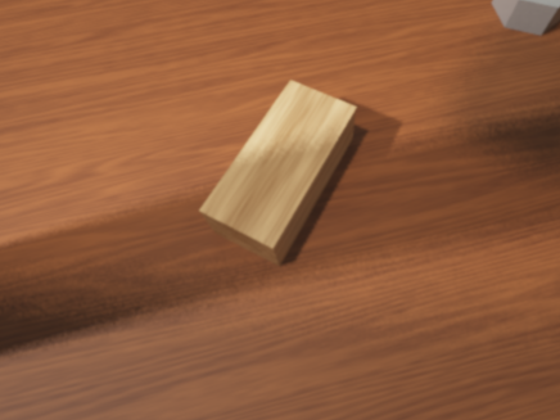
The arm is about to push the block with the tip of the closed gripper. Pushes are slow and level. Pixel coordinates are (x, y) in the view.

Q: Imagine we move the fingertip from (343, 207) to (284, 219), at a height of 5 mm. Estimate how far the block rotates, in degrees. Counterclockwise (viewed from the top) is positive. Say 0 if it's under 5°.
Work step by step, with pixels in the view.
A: In the view, it goes mostly left.
The center of mass is at (285, 170). Projected to the push's height, it's at (286, 178).
The push's line passes below the center of mass.
Pushing left, below the center of mass, turns it clockwise.
Answer: -20
